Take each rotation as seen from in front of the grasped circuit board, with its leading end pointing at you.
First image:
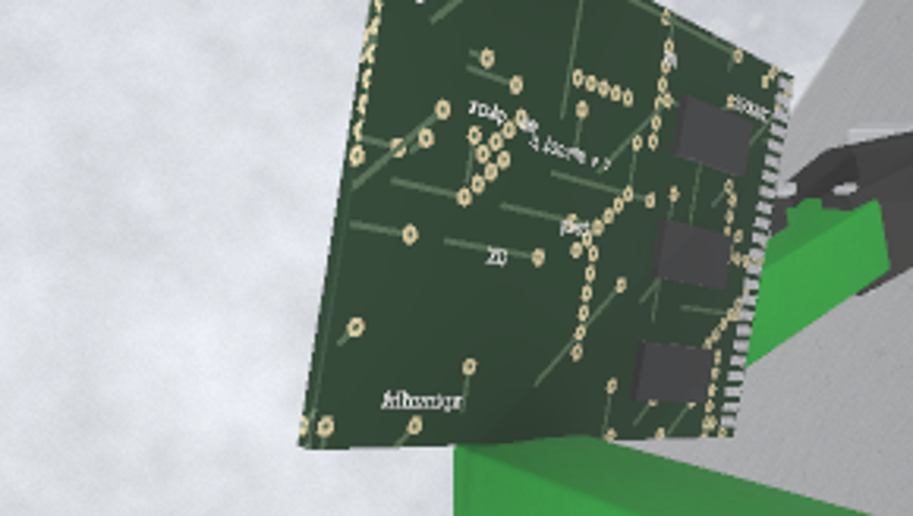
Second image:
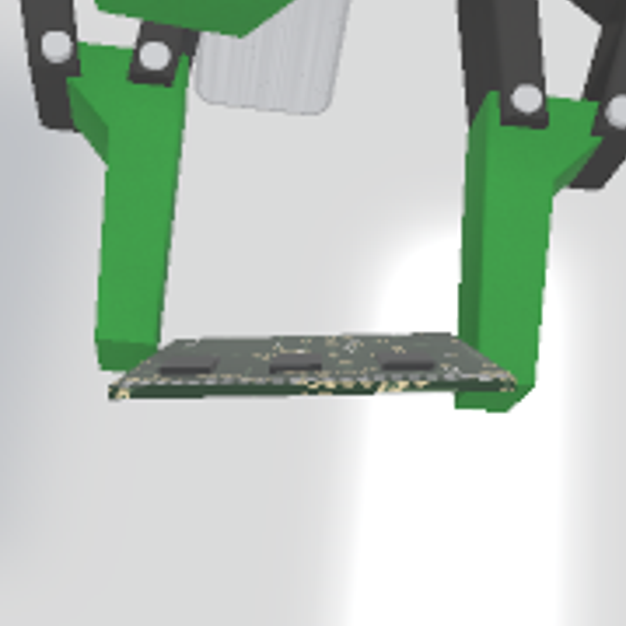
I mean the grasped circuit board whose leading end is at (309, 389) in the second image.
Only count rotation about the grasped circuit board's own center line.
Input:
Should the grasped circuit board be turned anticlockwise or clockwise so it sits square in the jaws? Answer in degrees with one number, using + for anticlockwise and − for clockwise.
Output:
-8.0
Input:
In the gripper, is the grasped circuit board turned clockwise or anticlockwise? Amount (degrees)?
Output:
Anticlockwise, 8.0 degrees
